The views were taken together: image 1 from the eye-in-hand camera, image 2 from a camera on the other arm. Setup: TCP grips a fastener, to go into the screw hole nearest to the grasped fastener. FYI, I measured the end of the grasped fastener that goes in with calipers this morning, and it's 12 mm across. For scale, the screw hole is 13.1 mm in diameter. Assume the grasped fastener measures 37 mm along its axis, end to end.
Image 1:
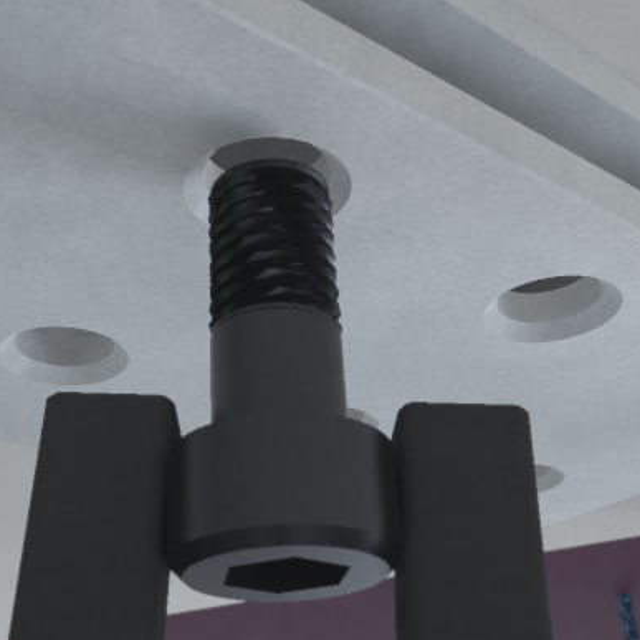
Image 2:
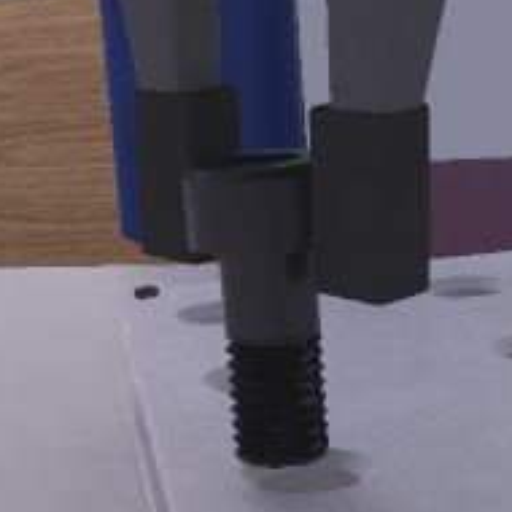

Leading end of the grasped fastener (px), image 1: (269, 192)
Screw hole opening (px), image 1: (267, 191)
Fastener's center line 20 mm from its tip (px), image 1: (277, 379)
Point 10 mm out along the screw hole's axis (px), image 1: (271, 274)
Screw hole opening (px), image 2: (307, 469)
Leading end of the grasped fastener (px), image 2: (282, 453)
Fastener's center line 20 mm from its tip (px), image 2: (270, 297)
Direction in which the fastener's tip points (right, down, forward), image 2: [0.11, 0.97, 0.21]
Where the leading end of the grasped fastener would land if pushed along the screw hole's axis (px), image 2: (284, 478)
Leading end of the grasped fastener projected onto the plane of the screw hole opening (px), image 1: (268, 165)

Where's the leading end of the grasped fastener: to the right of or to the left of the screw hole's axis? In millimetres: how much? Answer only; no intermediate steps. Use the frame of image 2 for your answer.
3.0 mm left

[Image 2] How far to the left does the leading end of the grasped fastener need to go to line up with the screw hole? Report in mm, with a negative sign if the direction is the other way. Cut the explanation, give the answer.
-3.0

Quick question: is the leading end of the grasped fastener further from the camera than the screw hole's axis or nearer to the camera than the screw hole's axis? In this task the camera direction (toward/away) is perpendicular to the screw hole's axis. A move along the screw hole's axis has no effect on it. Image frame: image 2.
Nearer

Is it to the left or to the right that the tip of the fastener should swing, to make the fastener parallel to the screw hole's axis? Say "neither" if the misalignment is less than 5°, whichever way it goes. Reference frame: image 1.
neither
